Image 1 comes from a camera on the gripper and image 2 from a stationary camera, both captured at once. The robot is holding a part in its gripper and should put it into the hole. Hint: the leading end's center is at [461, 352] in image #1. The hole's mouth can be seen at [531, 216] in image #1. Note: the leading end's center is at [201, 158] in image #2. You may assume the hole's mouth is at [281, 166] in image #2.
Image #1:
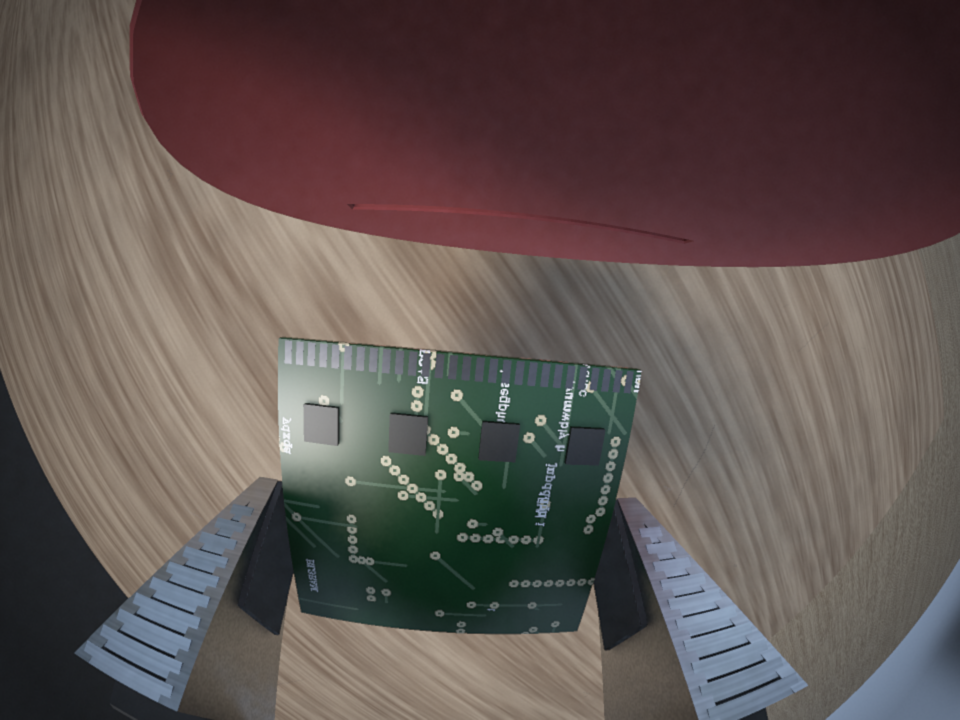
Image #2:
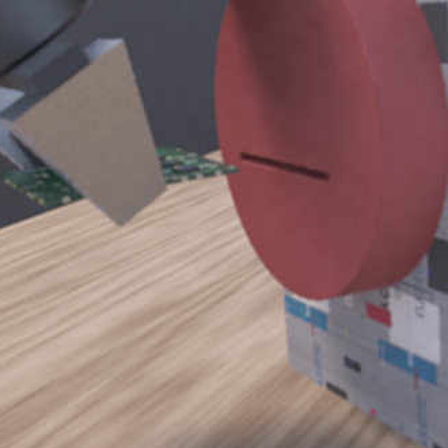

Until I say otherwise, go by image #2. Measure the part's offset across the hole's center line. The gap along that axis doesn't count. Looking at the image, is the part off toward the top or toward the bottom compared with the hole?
It's off toward the top of the image.
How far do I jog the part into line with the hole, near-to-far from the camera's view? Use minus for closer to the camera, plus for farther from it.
-9 mm
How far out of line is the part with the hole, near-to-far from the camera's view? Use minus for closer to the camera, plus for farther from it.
+9 mm
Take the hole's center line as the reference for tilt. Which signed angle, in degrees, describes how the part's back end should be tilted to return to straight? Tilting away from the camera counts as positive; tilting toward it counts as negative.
-2°
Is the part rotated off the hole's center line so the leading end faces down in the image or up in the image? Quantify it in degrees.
Up, 1°
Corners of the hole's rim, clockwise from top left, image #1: [349, 204], [692, 240], [683, 243], [353, 209]
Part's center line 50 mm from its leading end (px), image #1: [440, 608]
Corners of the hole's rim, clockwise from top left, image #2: [240, 152], [328, 173], [329, 182], [240, 160]
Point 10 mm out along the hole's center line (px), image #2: [252, 170]
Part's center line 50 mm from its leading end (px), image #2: [42, 184]
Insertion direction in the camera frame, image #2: [0.88, -0.17, 0.43]
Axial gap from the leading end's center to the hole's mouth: 22 mm
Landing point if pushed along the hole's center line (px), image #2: [266, 149]
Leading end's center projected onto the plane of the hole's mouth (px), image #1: [472, 204]
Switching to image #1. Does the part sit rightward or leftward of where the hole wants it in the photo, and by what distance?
Leftward, 9 mm
